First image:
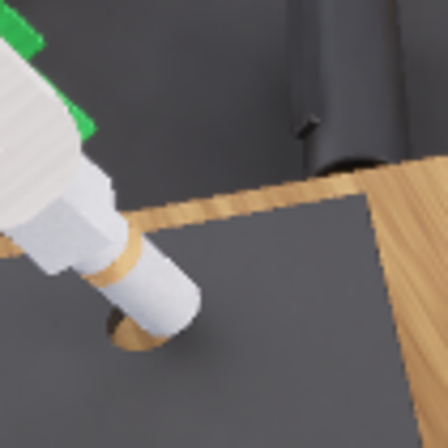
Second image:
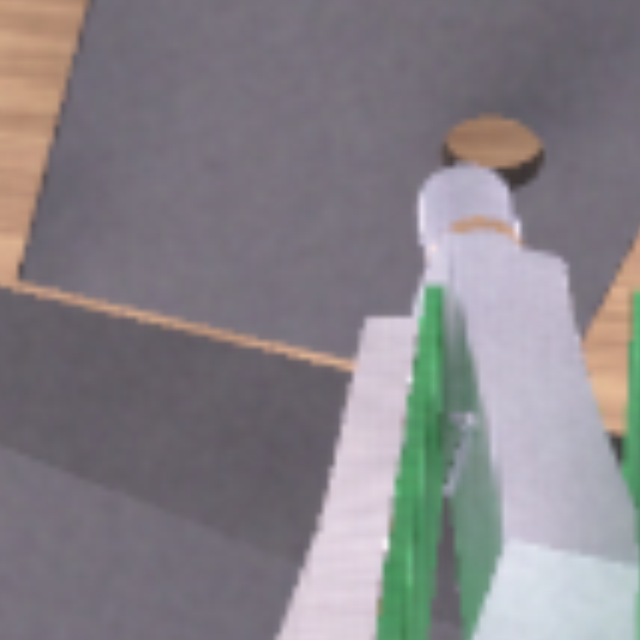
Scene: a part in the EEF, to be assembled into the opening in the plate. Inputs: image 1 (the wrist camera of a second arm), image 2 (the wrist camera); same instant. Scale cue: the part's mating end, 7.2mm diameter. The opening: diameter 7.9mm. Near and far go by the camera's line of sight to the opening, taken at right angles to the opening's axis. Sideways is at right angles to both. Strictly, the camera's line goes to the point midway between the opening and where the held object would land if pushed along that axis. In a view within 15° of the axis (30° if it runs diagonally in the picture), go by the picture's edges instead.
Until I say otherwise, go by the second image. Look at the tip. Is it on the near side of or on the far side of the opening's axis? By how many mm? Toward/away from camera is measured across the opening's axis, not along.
Far side, 3.3 mm

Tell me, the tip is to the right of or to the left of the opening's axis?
Left

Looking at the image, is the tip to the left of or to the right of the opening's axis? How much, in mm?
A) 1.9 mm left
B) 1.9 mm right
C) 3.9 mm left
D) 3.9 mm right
A

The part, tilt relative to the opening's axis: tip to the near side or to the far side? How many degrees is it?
Far side, 22°

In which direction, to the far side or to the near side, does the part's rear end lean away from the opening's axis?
Near side

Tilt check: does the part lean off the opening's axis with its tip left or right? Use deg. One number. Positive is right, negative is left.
-7
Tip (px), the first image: (172, 309)
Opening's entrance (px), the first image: (142, 322)
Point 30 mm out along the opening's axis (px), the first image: (71, 125)
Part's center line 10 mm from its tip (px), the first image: (116, 259)
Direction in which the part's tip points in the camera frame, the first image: [0.43, 0.45, 0.78]
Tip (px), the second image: (463, 206)
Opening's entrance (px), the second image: (492, 155)
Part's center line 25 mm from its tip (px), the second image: (499, 351)
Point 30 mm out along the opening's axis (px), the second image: (475, 460)
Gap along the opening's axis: 2.3 mm
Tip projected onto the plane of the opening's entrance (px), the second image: (465, 185)
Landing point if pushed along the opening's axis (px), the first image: (177, 322)

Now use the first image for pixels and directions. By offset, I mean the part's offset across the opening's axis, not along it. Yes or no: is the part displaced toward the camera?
Yes

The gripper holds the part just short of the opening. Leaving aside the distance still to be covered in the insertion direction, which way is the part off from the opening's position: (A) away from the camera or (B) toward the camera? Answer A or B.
B
